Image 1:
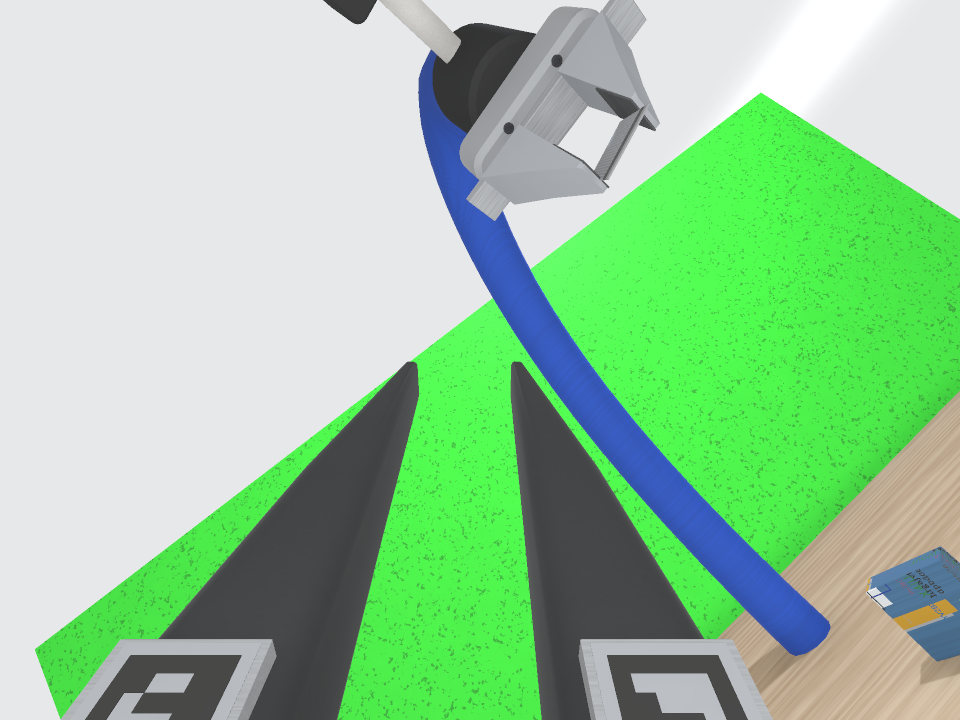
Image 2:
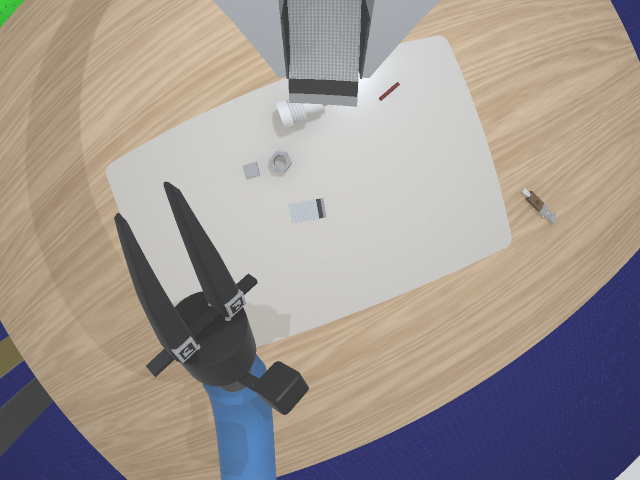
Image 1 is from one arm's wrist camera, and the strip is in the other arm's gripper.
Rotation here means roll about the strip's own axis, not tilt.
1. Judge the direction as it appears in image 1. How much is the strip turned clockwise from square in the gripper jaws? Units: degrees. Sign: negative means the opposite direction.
-11.6
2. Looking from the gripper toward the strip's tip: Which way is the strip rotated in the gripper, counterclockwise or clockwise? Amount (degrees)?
11.6 degrees clockwise
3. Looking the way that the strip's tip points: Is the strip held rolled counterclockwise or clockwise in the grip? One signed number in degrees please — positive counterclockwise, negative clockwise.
-11.6
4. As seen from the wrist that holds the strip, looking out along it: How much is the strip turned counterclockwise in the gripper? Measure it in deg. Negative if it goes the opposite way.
-11.6
